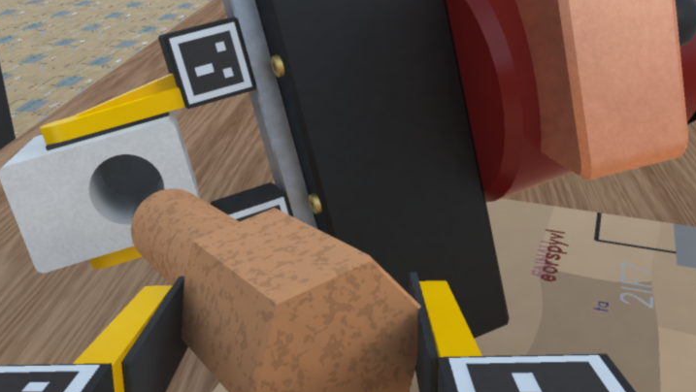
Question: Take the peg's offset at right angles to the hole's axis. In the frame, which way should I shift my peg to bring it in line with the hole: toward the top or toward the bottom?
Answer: top

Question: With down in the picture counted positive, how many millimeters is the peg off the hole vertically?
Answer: 3.3 mm

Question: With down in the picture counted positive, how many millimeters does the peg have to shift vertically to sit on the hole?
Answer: -3.3 mm

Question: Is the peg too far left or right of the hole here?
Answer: right

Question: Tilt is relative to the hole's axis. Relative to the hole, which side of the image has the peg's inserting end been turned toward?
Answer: Left

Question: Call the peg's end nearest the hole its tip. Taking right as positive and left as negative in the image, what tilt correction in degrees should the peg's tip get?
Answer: 16°

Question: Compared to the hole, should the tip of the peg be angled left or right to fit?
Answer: Right.
